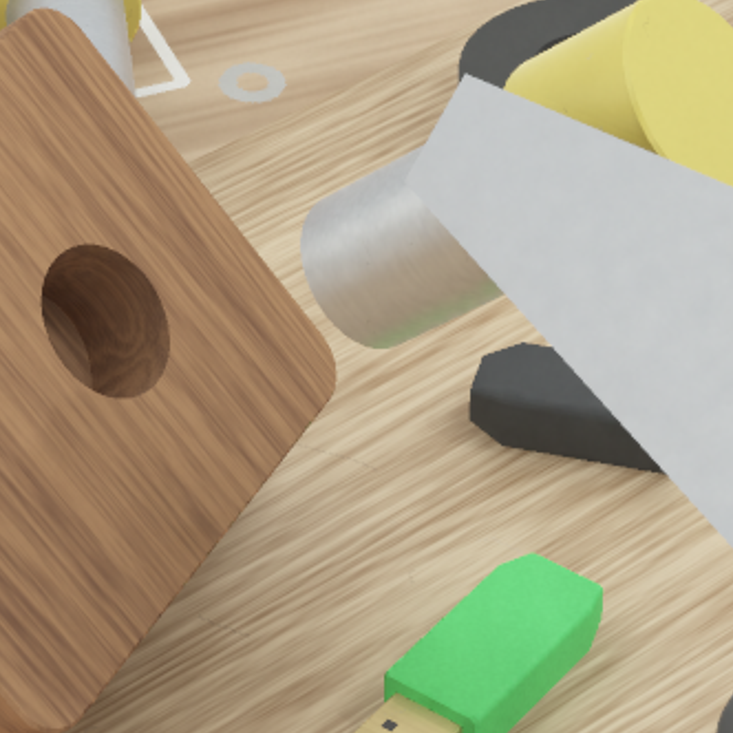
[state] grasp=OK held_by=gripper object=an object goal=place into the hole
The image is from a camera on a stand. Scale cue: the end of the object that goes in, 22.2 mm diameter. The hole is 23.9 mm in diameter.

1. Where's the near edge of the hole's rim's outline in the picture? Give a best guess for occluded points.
[52, 347]

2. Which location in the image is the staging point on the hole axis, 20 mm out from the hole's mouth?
[193, 275]

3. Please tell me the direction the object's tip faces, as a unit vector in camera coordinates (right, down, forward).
[-0.65, 0.35, 0.67]

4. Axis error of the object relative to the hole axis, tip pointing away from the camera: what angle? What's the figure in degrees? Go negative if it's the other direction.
-1.5

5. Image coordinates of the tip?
[361, 271]

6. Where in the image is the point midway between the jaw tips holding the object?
[533, 176]

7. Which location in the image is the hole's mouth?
[106, 321]

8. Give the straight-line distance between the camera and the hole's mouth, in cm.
49.2 cm

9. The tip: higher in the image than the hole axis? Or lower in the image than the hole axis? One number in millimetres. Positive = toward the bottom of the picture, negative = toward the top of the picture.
10.0

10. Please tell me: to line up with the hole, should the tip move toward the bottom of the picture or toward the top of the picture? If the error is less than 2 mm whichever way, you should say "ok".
Up

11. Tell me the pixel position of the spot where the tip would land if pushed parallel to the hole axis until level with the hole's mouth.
[123, 389]

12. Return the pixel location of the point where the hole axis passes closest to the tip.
[341, 197]

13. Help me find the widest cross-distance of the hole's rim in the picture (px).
163 px

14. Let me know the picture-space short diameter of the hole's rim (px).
117 px
